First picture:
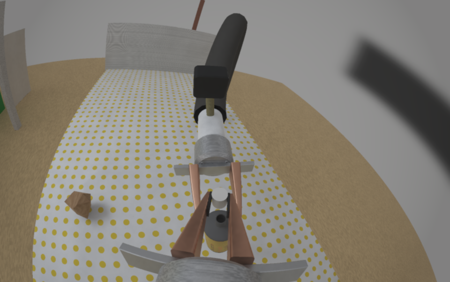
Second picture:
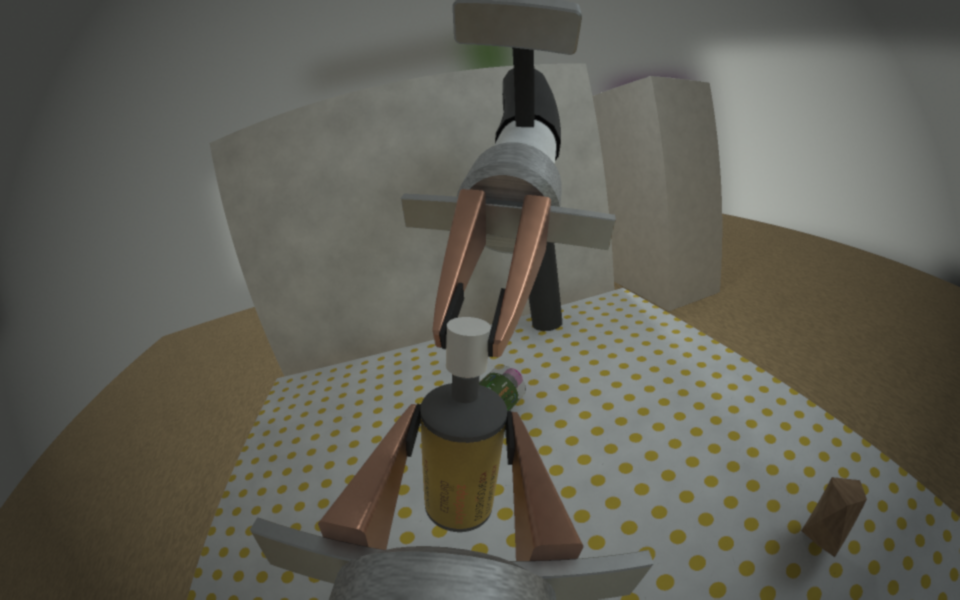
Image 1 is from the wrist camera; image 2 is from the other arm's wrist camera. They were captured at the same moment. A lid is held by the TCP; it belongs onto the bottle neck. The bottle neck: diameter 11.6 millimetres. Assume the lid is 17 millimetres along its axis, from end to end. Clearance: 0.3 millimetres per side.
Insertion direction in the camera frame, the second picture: [-0.07, 0.93, 0.36]
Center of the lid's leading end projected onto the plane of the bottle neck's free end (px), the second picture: (464, 390)
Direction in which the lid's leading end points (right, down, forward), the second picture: [-0.07, 0.93, 0.36]
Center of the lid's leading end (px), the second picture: (466, 366)
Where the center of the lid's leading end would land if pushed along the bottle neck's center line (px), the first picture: (219, 207)
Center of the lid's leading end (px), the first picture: (219, 202)
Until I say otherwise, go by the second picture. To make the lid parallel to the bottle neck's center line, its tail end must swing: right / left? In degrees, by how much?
0°
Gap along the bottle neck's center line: 11.0 mm
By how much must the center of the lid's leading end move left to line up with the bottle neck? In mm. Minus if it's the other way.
-0.1
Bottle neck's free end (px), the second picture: (466, 371)
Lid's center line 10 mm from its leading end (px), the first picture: (219, 197)
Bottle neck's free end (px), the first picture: (220, 218)
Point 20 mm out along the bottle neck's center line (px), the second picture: (468, 328)
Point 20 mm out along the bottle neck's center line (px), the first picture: (221, 210)
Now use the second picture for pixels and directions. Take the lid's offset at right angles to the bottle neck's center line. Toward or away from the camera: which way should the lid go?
Away from the camera
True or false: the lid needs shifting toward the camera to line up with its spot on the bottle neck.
False
